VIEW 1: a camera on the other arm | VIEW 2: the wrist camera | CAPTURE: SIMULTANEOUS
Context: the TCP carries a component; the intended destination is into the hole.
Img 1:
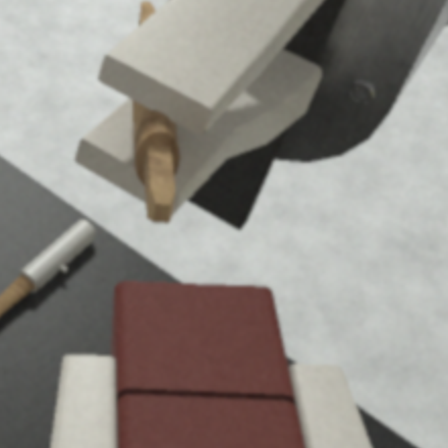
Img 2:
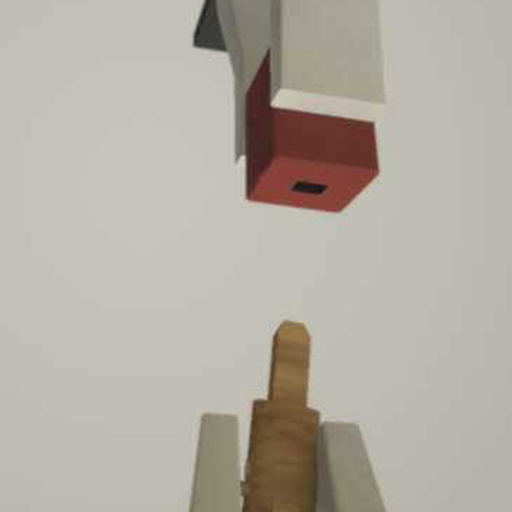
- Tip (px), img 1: x=161, y=213
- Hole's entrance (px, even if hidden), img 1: x=186, y=339
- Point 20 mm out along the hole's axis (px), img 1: x=174, y=216
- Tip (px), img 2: x=292, y=323
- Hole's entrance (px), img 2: x=309, y=188
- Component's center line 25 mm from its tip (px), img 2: x=279, y=496
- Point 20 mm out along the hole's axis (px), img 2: x=314, y=299
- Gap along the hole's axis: 24 mm
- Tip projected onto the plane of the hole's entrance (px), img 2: x=288, y=188
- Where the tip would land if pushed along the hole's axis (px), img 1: x=174, y=358
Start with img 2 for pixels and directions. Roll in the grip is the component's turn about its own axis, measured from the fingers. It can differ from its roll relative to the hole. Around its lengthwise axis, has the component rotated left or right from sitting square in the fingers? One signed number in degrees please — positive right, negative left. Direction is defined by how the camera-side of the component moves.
9
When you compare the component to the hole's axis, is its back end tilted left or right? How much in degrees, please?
Left, 5°
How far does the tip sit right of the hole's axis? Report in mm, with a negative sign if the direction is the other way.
-3
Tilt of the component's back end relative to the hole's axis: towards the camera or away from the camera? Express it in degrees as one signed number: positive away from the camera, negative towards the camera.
-3
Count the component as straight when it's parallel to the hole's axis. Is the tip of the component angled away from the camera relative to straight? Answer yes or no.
yes
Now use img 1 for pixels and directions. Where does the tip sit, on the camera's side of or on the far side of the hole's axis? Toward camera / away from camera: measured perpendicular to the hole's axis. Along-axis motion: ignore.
Far side
